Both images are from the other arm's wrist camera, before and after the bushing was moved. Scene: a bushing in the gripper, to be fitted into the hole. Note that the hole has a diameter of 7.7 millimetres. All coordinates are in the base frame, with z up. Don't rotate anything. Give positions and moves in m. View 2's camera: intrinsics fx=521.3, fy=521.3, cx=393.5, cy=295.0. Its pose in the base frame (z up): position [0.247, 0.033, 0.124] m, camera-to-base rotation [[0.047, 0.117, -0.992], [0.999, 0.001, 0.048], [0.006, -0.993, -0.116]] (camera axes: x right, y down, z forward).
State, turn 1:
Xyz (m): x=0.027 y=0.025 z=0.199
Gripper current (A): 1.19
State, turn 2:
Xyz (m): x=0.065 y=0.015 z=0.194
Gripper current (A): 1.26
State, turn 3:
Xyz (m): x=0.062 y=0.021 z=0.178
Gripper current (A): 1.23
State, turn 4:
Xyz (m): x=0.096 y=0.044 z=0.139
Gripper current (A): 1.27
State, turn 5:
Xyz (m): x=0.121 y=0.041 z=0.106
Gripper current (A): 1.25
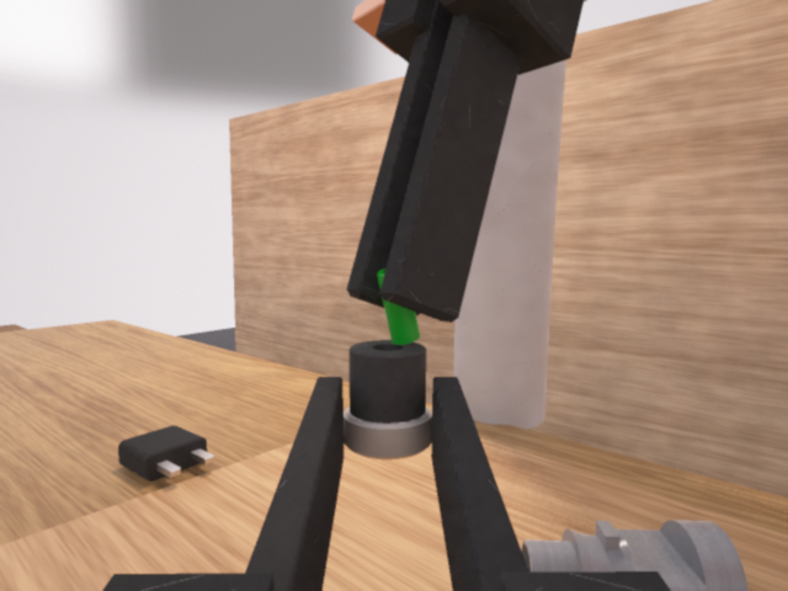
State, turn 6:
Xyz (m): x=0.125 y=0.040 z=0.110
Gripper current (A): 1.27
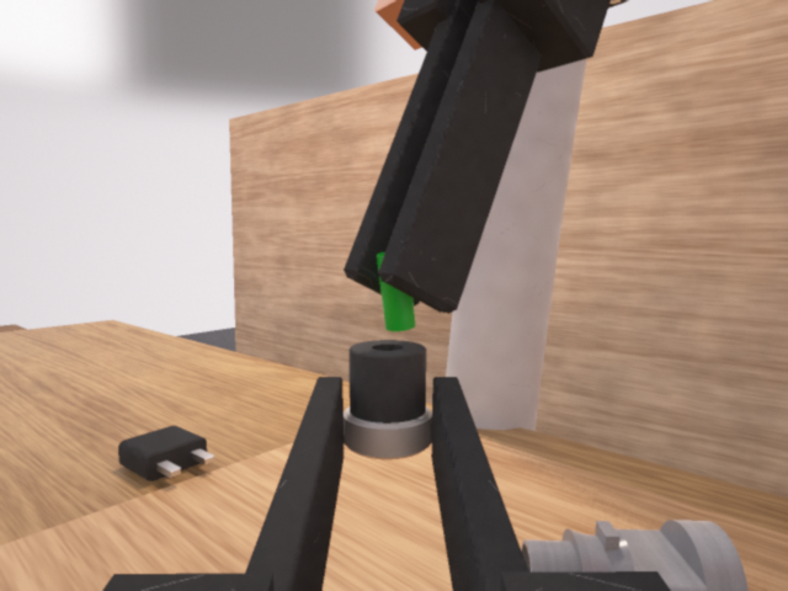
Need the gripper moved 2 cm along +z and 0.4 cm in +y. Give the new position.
x=0.125 y=0.044 z=0.130
